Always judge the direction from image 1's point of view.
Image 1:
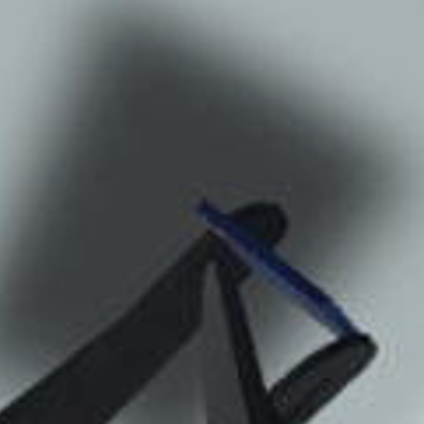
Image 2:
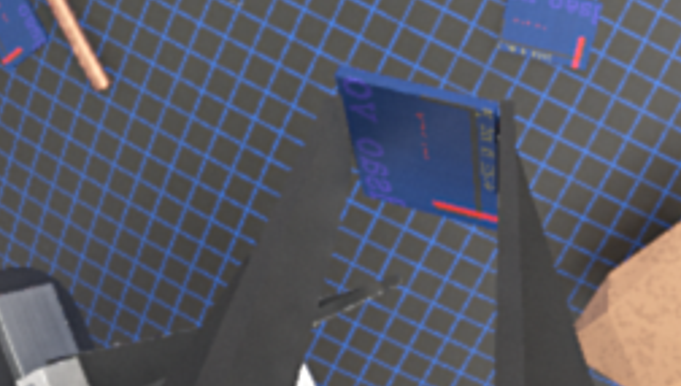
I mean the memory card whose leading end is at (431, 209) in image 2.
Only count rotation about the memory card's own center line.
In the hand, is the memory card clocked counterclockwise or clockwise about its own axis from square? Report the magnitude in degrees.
Counterclockwise, 16 deg
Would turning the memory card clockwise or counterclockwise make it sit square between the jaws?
Clockwise
